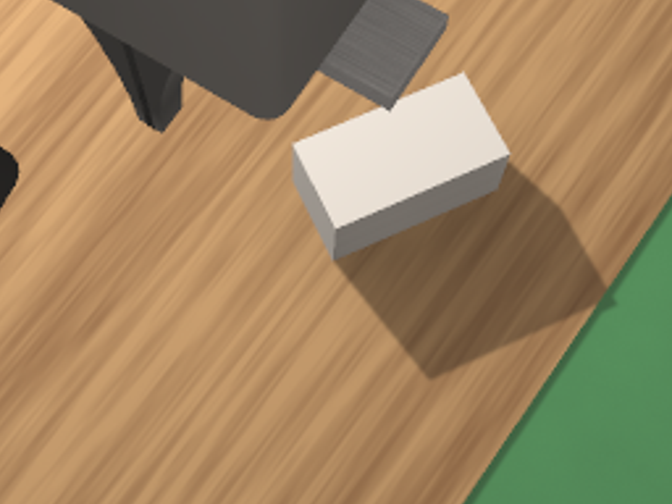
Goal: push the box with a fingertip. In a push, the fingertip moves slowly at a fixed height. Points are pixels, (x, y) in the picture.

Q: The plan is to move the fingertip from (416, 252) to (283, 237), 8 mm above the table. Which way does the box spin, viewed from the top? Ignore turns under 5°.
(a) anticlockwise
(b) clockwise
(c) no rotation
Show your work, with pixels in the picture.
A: In the picture, it goes mostly left.
The center of mass is at (397, 167). Projected to the push's height, it's at (396, 176).
The push's line passes below the center of mass.
Pushing left, below the center of mass, turns it clockwise.
Answer: b
